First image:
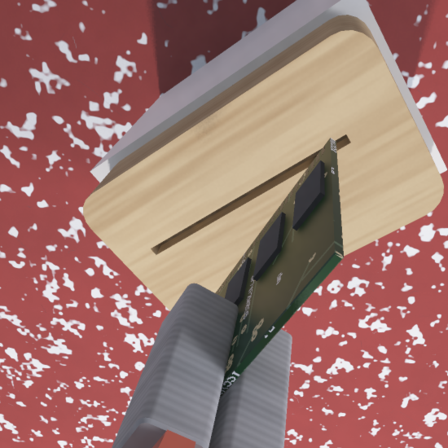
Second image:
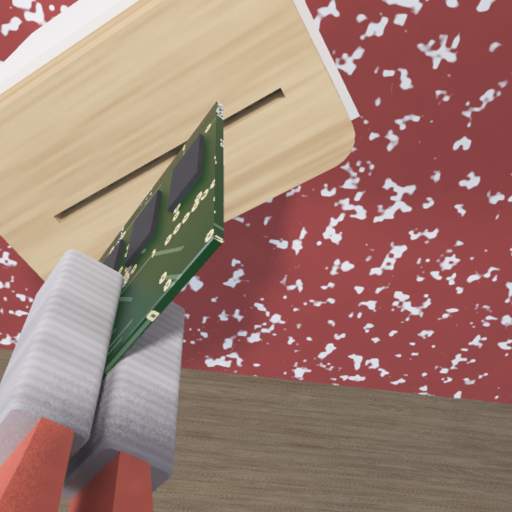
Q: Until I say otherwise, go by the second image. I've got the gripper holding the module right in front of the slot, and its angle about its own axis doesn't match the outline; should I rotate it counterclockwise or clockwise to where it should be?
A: Rotate it 23° clockwise.

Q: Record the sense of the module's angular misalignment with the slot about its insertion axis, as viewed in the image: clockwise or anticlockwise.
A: anticlockwise

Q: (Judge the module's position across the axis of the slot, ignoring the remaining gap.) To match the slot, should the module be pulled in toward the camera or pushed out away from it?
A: Pulled in

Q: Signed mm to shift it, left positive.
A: -5 mm

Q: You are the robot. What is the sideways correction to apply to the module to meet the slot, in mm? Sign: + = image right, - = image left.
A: +5 mm

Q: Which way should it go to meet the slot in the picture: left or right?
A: Right
